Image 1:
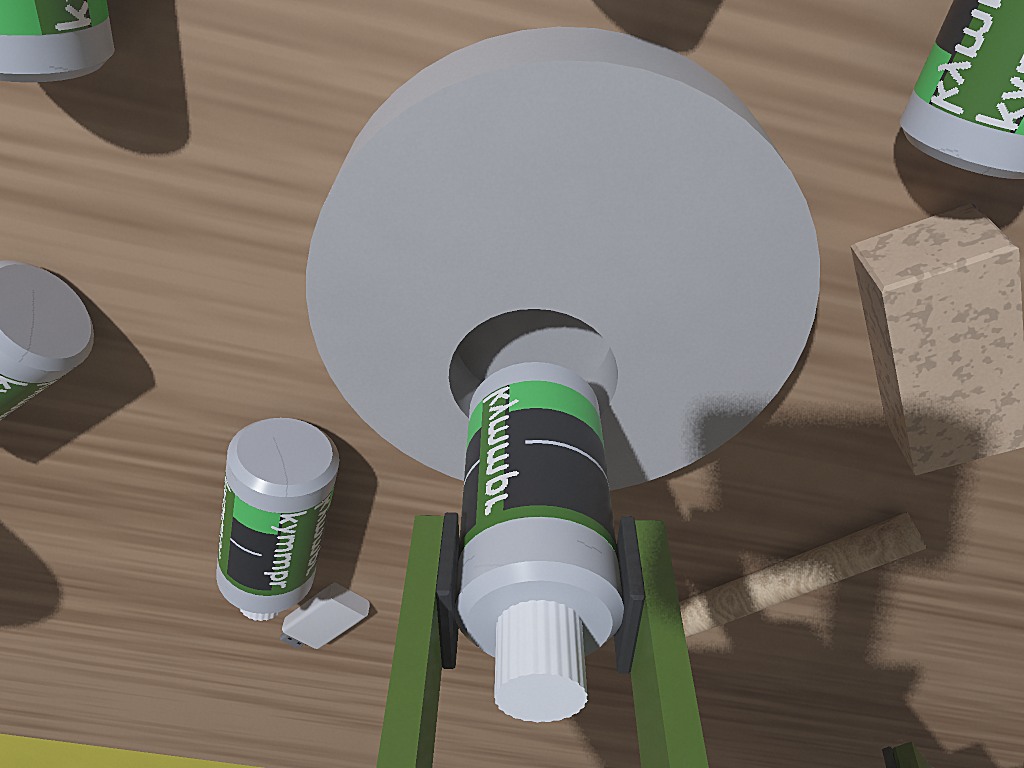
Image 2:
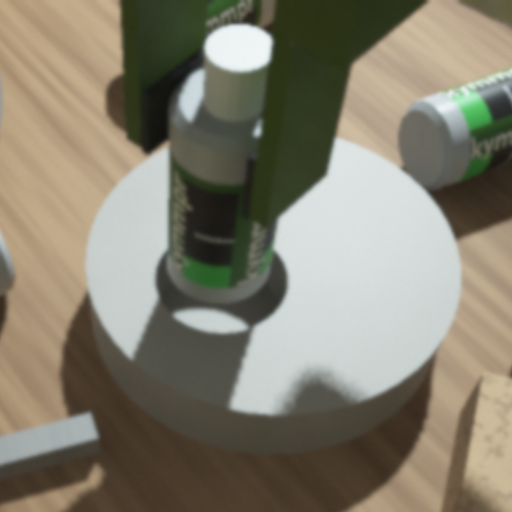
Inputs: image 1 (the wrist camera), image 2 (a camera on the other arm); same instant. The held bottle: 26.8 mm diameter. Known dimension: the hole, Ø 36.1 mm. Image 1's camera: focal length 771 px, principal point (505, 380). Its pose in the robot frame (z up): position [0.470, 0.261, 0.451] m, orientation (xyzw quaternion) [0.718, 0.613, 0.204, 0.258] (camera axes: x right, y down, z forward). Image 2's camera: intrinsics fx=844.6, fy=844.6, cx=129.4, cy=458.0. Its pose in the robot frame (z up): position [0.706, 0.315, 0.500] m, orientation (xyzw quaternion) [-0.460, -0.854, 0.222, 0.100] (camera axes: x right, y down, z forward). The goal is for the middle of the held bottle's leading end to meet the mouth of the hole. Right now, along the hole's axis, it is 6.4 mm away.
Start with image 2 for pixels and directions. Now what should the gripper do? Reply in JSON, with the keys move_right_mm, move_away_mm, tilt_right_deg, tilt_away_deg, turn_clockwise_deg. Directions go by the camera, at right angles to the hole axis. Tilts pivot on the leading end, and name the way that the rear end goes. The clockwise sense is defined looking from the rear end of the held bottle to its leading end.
{"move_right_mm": 1.2, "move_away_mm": 1.9, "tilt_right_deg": 0, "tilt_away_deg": 0, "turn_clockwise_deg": 0}
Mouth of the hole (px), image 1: (533, 379)
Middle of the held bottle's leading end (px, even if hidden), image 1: (533, 407)
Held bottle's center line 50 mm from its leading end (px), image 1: (538, 612)
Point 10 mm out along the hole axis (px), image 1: (533, 410)
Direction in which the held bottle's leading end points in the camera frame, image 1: [0.01, -0.62, 0.78]
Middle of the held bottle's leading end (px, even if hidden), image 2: (217, 267)
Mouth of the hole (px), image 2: (221, 278)
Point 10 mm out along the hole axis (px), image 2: (223, 252)
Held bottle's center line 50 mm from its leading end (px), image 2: (233, 109)
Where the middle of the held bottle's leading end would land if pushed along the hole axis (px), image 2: (216, 283)
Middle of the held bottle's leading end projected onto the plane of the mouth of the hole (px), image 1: (533, 388)
